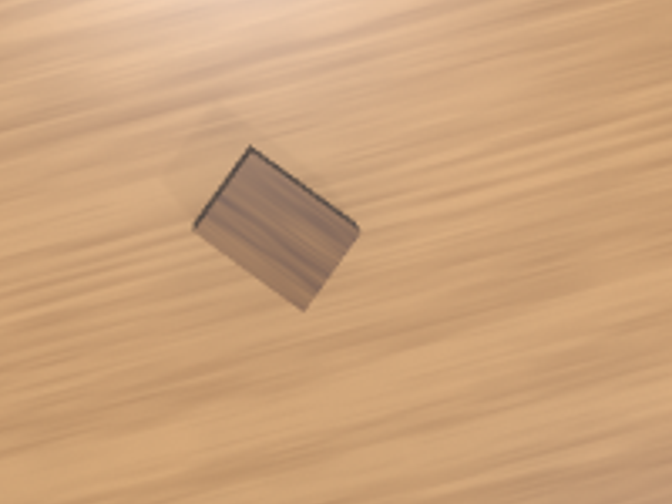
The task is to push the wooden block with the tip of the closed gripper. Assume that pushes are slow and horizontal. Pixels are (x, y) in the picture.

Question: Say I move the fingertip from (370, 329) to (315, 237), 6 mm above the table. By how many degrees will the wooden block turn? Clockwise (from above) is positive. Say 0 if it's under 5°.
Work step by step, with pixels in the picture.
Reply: In the picture, it goes mostly up.
The center of mass is at (276, 227).
The push's line passes right of the center of mass.
Pushing up, right of the center of mass, turns it counterclockwise.
Answer: -13
